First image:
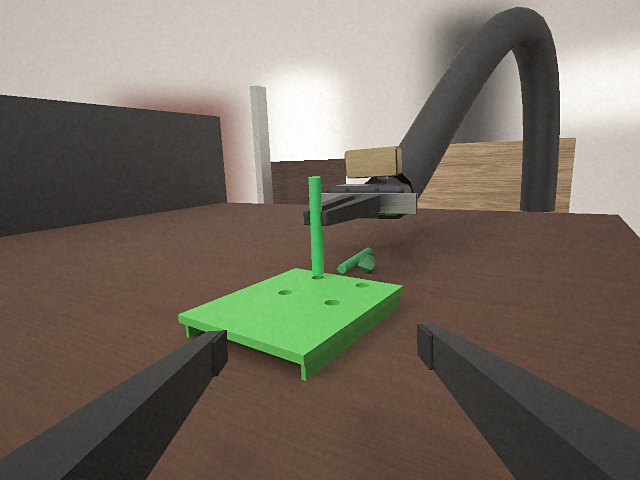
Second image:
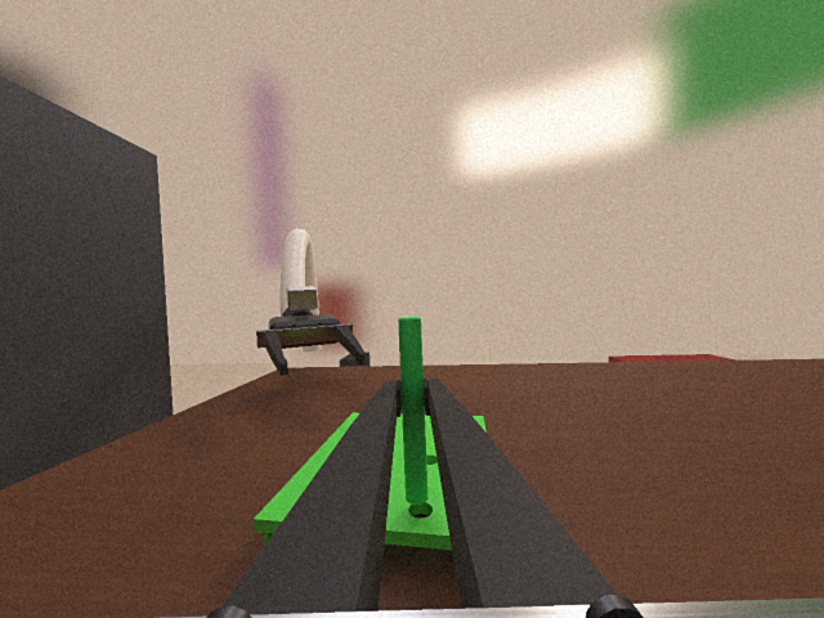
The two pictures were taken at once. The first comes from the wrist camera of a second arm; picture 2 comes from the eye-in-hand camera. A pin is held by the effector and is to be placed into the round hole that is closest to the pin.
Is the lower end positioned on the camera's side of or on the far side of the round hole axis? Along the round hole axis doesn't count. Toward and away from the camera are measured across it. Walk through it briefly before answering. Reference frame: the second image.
The second image: lower end at (416, 498), round hole at (420, 509)
The first image: lower end at (318, 273), round hole at (317, 277)
Let g be the gap along the axis, d the offset away from the second image's camera, and s the offset to the right in the second image
s ≈ -1.5 mm
In the second image it looks 4.3 mm out along the axis: 0.82 g + 0.57 d = 4.3
In the first image it looks 3.2 mm out along the axis: 0.95 g - 0.26 d + 0.14 s = 3.2
Solving: g = 4.1 mm, d = 1.7 mm
Final answer: far side
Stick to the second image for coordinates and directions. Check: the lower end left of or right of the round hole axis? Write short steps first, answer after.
Lower end at (416, 498), round hole at (420, 509)
Gap along the axis ≈ 4.1 mm
Pushed straight in, it lands at (417, 507)
Its miss has a component of 3.3 px left
Scale that way ≈ 2.15 px/mm
Offset = 3.3 / 2.15 = 1.5 mm
Final answer: left
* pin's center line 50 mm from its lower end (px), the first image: (316, 217)
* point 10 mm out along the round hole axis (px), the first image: (317, 266)
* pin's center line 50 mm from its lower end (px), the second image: (412, 392)
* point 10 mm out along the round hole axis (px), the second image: (419, 488)
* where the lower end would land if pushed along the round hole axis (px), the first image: (318, 278)
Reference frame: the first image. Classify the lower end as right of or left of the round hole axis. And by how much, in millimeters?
right, 0.6 mm
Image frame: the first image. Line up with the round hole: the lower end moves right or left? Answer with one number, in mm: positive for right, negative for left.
-0.6
